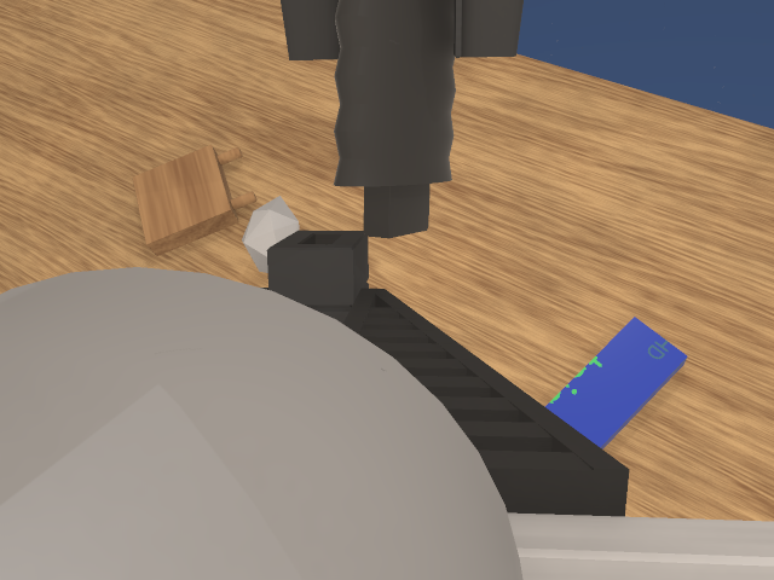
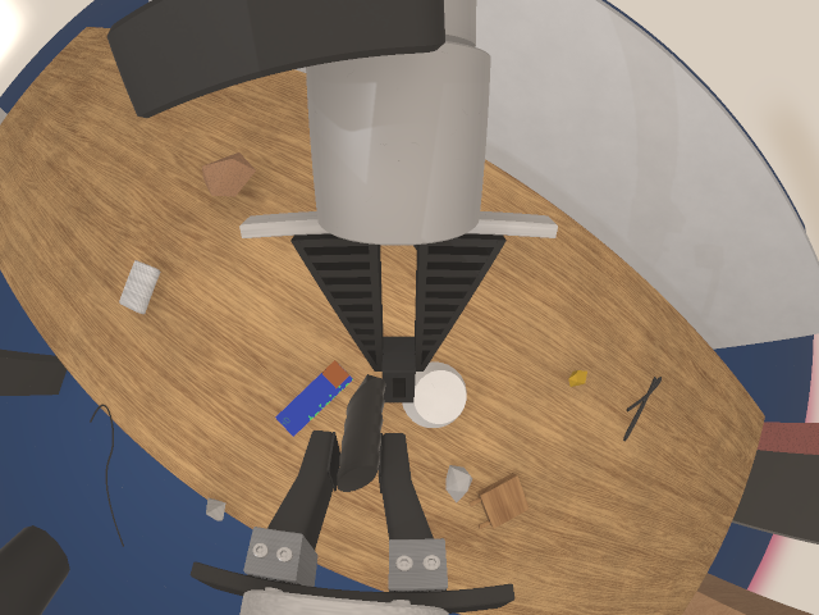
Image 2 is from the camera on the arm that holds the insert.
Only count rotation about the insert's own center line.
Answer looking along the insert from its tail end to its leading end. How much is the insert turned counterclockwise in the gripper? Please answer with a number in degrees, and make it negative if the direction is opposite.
-25

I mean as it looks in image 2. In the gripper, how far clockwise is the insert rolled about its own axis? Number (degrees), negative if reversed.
25
